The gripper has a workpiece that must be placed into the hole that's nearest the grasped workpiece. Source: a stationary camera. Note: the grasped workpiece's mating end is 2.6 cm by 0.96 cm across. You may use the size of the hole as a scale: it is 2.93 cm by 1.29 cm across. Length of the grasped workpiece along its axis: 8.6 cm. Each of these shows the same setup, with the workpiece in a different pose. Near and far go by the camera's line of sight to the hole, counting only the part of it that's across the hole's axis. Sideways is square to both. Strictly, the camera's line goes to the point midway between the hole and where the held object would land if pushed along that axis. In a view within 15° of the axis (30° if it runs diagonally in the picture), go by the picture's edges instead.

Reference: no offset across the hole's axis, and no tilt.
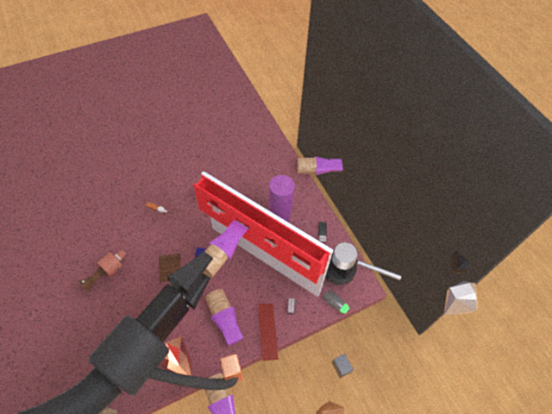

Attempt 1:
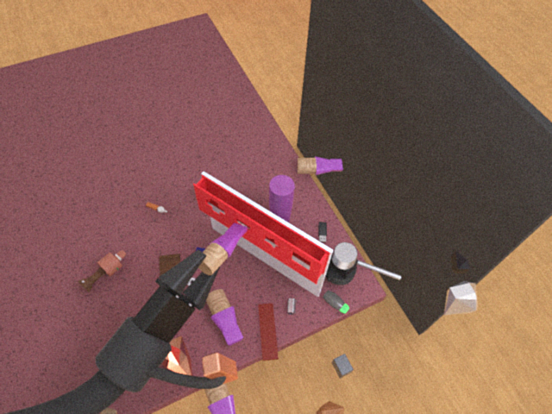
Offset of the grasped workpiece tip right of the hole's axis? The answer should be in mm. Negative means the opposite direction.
1.6
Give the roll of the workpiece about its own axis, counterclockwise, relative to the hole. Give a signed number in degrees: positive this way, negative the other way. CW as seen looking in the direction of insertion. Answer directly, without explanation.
24
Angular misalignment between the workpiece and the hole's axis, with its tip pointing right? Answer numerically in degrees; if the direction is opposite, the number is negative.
3
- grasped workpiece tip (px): x=241, y=227
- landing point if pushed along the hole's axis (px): x=242, y=226

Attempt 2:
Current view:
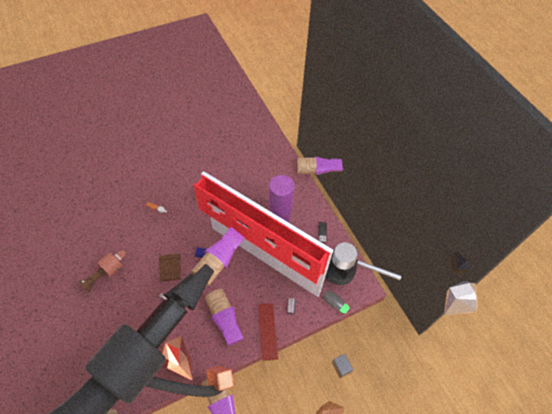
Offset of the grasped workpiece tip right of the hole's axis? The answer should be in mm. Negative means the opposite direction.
3.0
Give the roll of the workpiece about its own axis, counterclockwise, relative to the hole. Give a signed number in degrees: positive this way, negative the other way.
-19
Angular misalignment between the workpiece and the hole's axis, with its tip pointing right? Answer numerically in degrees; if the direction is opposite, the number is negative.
-1
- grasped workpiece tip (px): x=237, y=233
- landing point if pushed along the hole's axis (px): x=242, y=227

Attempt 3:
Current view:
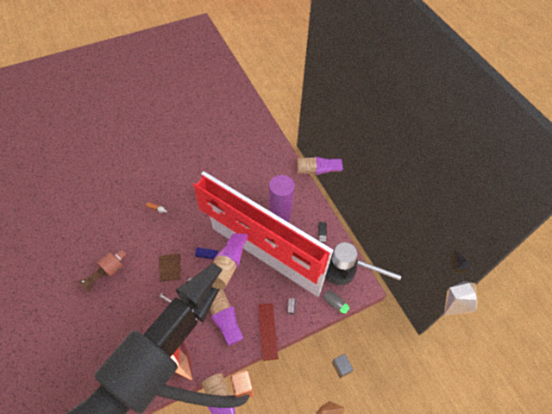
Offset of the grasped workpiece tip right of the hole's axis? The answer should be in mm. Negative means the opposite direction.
9.3
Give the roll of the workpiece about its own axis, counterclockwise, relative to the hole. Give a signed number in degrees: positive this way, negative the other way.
25
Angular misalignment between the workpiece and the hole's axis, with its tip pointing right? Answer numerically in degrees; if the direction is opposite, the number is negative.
-9
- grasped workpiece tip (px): x=240, y=235
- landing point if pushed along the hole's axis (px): x=246, y=228

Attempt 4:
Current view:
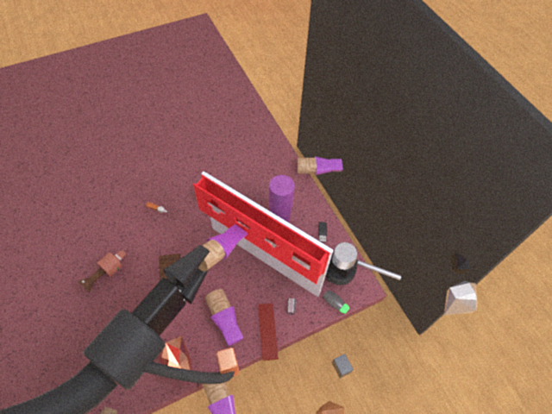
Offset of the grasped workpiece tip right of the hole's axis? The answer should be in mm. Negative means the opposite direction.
4.8
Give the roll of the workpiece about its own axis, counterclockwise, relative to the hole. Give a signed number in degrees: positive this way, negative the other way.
0
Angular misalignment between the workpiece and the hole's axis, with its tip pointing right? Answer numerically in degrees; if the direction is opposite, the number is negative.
11
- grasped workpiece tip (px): x=241, y=230
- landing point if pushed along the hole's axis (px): x=242, y=228

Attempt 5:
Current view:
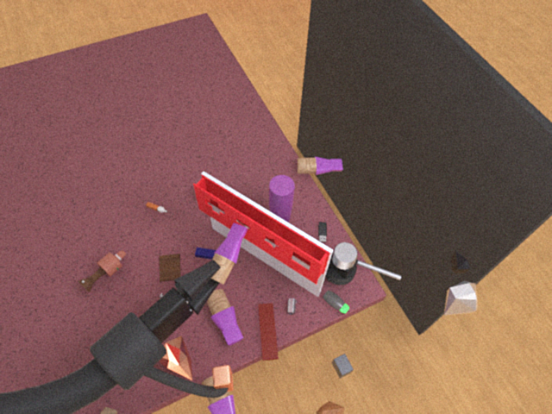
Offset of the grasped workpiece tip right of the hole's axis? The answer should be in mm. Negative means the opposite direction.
0.9
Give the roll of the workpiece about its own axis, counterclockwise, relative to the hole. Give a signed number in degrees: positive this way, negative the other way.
24
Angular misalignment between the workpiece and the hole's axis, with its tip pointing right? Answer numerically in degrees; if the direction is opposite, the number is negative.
-13
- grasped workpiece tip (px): x=241, y=226
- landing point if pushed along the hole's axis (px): x=242, y=224

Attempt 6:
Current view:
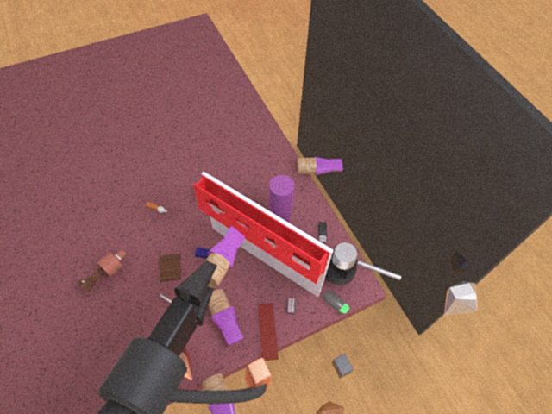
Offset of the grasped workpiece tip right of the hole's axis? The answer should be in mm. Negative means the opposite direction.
1.7
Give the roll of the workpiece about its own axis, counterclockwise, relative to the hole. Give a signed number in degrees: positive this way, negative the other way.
-31
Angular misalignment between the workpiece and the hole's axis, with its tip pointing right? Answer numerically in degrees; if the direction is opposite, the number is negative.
-7
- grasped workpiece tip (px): x=236, y=232
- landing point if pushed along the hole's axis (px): x=245, y=222

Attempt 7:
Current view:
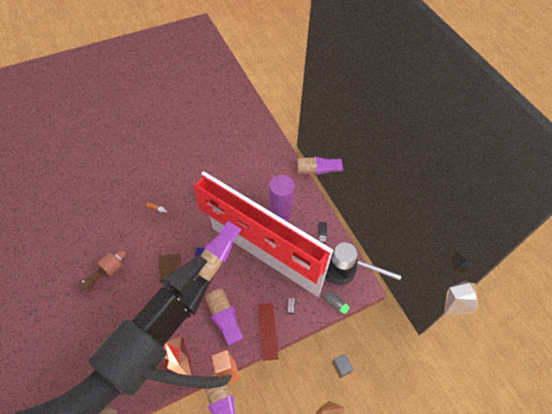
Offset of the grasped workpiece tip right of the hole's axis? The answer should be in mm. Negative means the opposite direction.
-6.1
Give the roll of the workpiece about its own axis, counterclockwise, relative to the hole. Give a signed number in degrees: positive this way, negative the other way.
10
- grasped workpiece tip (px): x=235, y=225
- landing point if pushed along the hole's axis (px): x=239, y=221
